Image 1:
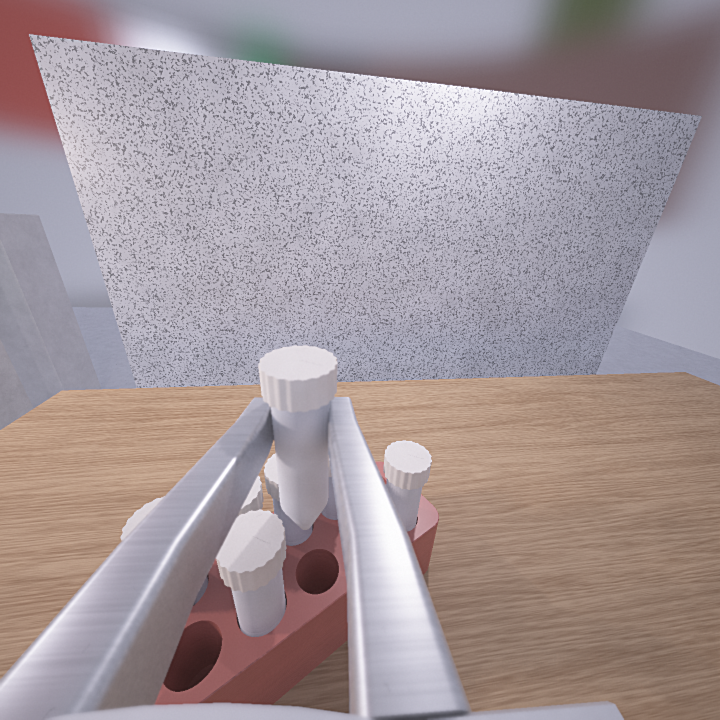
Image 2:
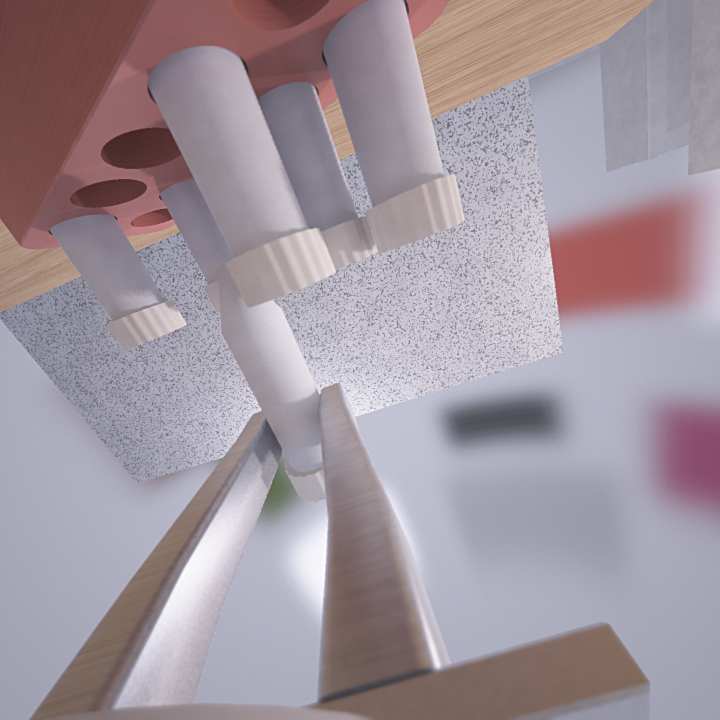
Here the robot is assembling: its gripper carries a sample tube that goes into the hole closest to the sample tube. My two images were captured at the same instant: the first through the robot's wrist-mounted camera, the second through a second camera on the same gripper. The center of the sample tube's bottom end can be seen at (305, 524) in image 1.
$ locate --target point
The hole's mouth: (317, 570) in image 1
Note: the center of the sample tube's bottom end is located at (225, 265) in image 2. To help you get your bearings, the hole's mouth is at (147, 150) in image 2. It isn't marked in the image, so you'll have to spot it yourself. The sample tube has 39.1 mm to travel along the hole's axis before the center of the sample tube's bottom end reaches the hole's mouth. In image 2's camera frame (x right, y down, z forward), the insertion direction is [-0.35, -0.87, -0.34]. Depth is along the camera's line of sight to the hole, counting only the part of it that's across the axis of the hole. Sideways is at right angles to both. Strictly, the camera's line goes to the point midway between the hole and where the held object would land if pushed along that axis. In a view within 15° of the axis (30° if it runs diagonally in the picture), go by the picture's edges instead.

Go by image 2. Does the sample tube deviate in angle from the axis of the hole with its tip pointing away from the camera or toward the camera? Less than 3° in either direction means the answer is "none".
none
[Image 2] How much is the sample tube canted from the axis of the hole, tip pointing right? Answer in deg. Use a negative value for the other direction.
2
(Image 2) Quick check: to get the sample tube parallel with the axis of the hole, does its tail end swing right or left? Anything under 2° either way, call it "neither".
neither
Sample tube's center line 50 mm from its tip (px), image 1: (302, 454)
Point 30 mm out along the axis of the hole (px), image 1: (316, 536)
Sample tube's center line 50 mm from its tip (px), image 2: (283, 385)
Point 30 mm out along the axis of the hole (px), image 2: (198, 245)
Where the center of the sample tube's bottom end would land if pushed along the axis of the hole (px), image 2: (162, 143)
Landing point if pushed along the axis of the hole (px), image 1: (307, 570)
